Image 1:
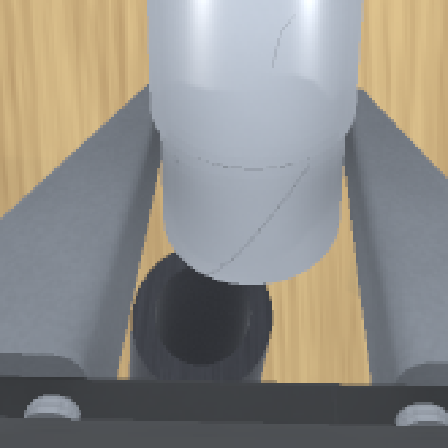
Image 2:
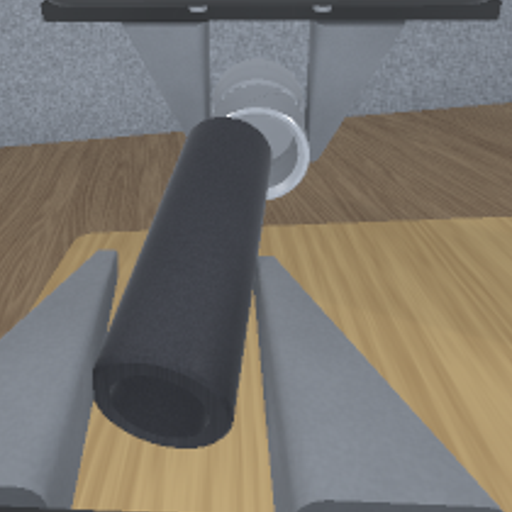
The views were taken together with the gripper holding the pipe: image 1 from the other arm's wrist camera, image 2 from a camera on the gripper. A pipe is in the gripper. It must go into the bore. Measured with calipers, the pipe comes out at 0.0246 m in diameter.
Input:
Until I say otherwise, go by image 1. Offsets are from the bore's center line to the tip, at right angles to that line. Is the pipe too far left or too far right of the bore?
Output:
left
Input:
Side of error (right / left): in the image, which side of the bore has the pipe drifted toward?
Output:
Left
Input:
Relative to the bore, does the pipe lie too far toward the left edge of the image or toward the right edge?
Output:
It lies too far toward the left edge.
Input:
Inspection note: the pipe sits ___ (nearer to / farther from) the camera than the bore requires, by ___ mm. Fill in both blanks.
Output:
Nearer to, 6.9 mm
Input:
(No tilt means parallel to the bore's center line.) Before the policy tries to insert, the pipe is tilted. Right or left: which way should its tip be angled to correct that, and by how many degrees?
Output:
Left, 5.4 degrees
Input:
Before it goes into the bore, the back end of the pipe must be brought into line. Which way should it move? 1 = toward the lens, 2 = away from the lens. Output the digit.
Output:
1
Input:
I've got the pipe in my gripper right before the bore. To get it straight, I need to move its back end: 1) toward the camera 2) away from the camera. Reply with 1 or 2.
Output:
1
